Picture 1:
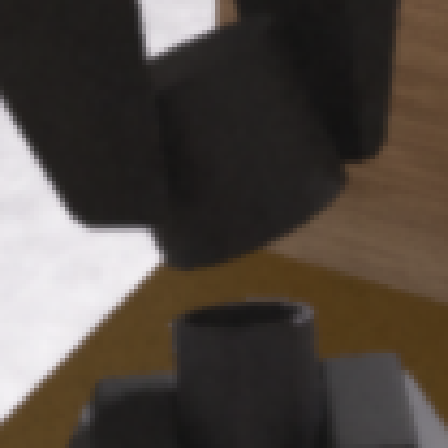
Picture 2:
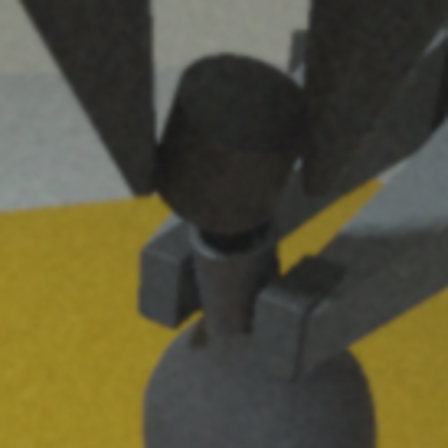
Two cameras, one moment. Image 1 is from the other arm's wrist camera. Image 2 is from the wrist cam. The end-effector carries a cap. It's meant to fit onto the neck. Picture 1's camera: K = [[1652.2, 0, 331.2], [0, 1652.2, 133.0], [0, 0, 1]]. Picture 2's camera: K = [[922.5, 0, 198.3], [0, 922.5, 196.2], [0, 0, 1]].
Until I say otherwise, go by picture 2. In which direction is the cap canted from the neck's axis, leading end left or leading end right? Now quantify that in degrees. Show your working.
Leading end at (213, 182)
10 mm back along its center line: (233, 135)
If it were straight, that would be at (205, 129)
The difference has a component of 26.3 px right
At about 7.32 px/mm, that's 26.3 / 7.32 = 3.6 mm
Its tail end leans asin(3.6 / 10) = 21° that way, so its leading end points left
So: 21° left
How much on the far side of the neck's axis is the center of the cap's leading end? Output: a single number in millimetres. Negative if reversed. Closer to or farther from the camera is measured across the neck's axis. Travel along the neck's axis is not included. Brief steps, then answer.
Picture 2: leading end at (213, 182), neck at (233, 226)
Picture 1: leading end at (256, 219), neck at (242, 314)
Let g be the gap along the axis, d the offset away from picture 2's camera, and s the offset to the right in picture 2
s ≈ -2.0 mm
In picture 2 it looks 6.6 mm out along the axis: 0.71 g + 0.71 d + 0.01 s = 6.6
In picture 1 it looks 8.6 mm out along the axis: 0.98 g - 0.17 d - 0.12 s = 8.6
Solving: g = 8.6 mm, d = 0.7 mm
So: +0.7
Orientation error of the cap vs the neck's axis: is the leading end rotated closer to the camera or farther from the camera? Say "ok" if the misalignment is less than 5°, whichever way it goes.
Farther
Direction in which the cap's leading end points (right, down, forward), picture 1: [0.42, 0.88, 0.24]
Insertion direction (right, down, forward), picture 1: [0.08, 0.99, 0.10]
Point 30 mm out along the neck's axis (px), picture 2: (212, 62)
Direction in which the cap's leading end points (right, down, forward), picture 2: [-0.26, 0.64, 0.72]
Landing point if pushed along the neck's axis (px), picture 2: (219, 224)
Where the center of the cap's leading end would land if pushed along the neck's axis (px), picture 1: (264, 311)
